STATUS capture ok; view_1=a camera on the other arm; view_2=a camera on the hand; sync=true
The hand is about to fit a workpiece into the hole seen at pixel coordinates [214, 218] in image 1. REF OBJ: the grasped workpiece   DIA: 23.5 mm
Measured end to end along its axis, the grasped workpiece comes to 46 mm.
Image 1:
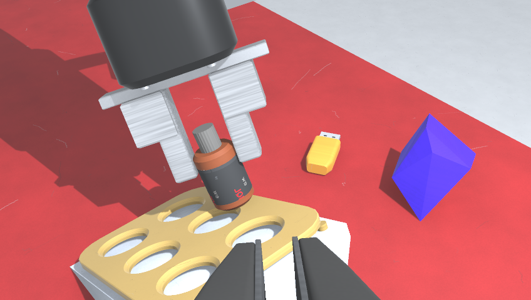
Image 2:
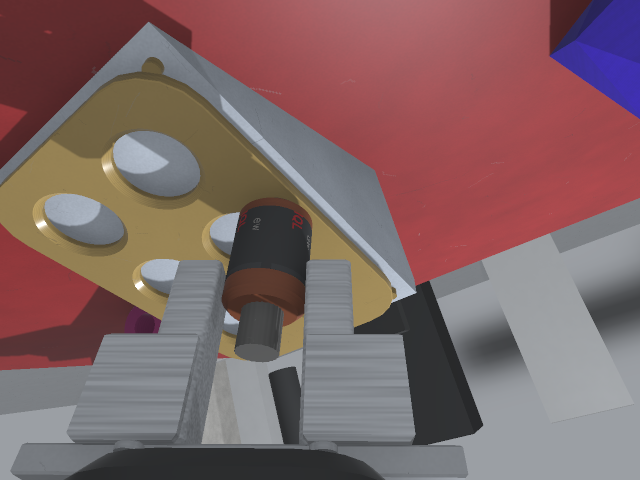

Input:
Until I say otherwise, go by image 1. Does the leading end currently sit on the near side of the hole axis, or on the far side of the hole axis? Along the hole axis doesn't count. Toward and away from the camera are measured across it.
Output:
Far side
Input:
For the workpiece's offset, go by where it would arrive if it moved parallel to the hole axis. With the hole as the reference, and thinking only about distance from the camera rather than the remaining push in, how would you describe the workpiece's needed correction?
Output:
Closer to the camera
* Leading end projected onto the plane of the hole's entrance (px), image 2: (276,215)
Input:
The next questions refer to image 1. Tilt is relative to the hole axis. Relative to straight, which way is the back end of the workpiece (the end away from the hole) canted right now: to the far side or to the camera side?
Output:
Camera side
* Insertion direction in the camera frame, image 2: [0.01, -0.73, 0.69]
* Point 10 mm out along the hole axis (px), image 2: (241,265)
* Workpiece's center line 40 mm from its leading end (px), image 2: (259,332)
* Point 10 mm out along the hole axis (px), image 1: (207,202)
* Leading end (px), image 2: (276,217)
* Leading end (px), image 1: (235,200)
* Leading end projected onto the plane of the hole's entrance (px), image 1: (236,202)
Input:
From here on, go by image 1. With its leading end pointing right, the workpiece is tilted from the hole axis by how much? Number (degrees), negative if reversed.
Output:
+3
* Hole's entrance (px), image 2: (245,243)
